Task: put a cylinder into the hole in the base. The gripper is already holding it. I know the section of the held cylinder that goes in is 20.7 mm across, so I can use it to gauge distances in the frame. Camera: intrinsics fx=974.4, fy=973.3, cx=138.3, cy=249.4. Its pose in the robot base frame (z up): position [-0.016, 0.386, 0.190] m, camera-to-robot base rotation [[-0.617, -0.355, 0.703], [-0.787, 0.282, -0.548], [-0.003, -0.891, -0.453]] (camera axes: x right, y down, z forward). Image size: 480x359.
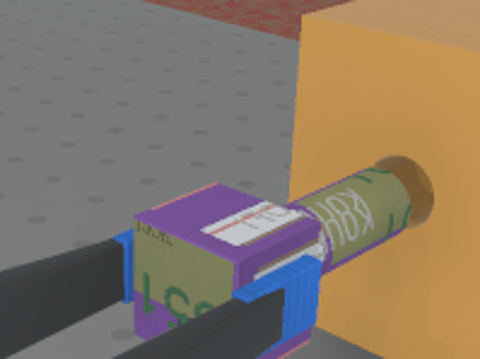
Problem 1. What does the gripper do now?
It's lined up and straight, so slide it straight in.
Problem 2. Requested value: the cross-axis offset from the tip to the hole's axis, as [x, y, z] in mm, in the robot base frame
[0.0, 0.0, 0.0]
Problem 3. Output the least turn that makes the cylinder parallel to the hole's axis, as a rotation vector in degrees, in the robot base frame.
[0, 0, 0]
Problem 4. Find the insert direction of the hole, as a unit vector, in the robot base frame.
[0.10, -1.00, 0.00]
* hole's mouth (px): (399, 192)
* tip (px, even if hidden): (382, 200)
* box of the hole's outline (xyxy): [367, 155, 434, 229]
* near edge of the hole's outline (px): (428, 177)
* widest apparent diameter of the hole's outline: 77 px
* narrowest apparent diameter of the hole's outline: 63 px
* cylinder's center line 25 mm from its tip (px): (329, 227)
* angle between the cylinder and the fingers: 0 deg
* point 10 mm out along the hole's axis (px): (379, 202)
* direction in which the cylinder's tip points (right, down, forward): [0.72, -0.32, 0.61]
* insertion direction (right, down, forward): [0.72, -0.32, 0.61]
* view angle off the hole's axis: 37 deg
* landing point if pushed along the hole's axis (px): (399, 192)
